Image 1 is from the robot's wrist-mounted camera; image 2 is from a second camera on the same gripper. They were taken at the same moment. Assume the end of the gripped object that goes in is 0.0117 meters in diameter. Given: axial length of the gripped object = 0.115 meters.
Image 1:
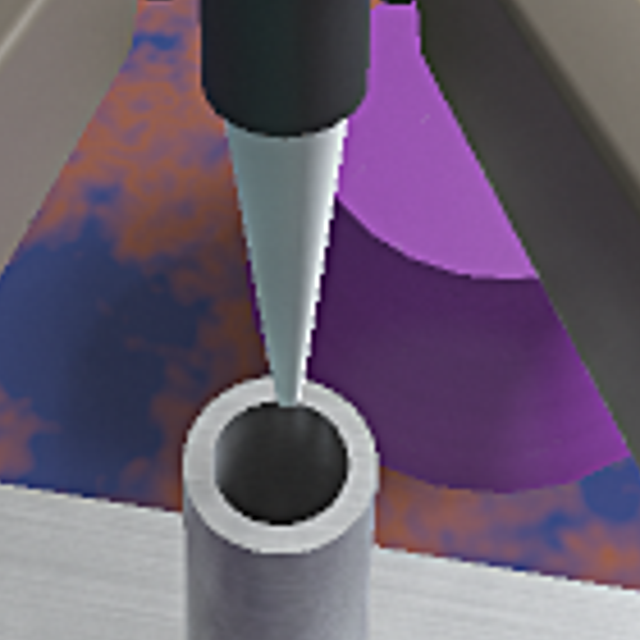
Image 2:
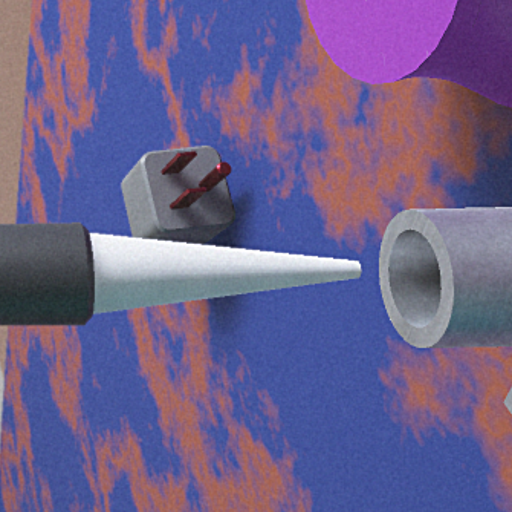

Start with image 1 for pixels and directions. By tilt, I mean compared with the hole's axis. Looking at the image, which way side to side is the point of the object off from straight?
Right
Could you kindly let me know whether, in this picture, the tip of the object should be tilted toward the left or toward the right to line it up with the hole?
The tip should be tilted toward the left.
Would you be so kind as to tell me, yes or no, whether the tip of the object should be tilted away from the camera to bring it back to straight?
Yes
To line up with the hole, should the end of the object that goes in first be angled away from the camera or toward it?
away
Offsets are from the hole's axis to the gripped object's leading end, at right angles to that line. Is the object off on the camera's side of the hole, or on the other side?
the other side
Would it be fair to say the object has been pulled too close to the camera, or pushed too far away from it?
pushed
